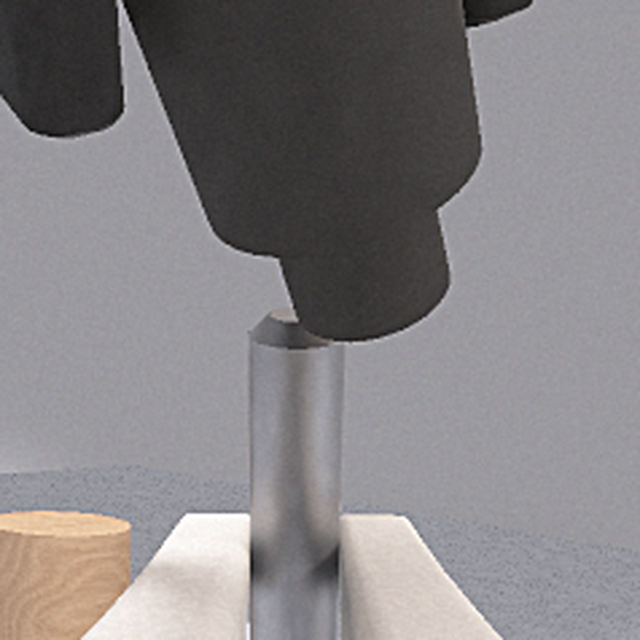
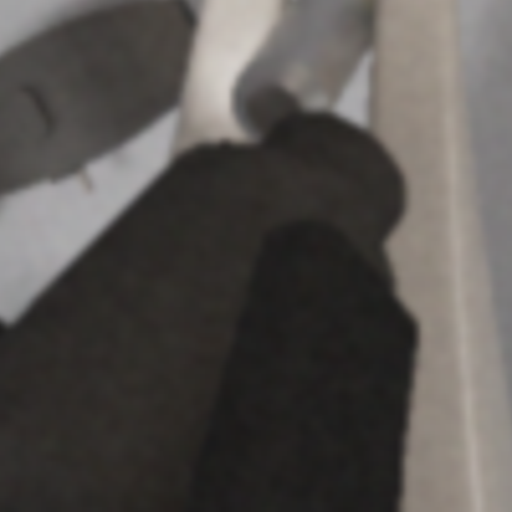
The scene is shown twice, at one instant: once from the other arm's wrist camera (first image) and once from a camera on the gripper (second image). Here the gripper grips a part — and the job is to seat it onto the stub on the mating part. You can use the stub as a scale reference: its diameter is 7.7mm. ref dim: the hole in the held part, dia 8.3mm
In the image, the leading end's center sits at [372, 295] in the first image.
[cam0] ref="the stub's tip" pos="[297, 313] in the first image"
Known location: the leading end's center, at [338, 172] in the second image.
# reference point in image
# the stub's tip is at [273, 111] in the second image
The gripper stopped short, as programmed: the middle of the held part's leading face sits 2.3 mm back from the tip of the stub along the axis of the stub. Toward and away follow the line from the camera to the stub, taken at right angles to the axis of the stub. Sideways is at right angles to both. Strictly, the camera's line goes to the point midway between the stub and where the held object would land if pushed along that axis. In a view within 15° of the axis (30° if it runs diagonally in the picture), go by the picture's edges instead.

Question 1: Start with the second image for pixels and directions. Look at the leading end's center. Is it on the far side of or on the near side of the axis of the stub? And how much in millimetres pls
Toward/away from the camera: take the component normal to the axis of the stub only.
1 mm to the far side
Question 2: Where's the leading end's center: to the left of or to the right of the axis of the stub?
Right
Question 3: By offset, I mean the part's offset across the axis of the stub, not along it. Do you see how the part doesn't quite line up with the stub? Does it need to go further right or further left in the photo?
It needs to go further left.
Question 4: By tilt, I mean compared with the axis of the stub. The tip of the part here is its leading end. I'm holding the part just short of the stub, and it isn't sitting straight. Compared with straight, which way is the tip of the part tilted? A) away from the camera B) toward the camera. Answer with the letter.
B
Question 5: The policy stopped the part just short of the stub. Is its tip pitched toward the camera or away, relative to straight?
Its tip is pitched toward the camera.
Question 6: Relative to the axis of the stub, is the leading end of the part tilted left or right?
Right
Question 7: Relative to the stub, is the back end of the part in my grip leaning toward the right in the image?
No
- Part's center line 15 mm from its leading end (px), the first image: [323, 107]
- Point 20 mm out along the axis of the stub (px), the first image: [300, 35]
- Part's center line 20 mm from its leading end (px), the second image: [204, 337]
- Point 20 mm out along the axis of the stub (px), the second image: [207, 212]
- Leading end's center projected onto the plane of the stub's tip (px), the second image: [344, 160]
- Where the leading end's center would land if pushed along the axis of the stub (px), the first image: [371, 326]
